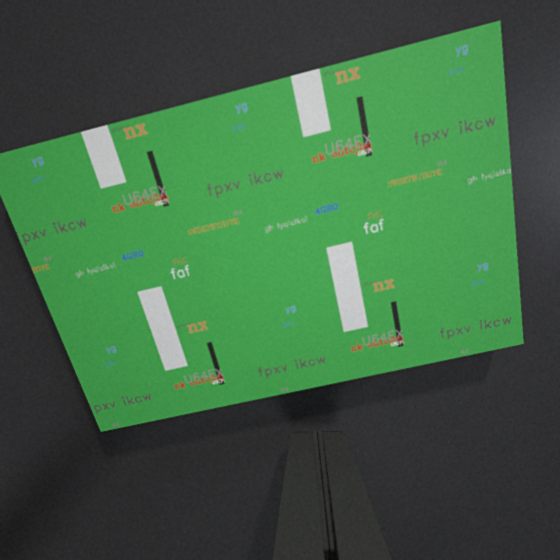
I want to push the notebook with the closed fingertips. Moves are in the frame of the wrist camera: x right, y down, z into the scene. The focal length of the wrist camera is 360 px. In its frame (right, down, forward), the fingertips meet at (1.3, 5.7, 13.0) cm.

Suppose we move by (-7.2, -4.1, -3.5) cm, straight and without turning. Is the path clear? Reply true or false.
true
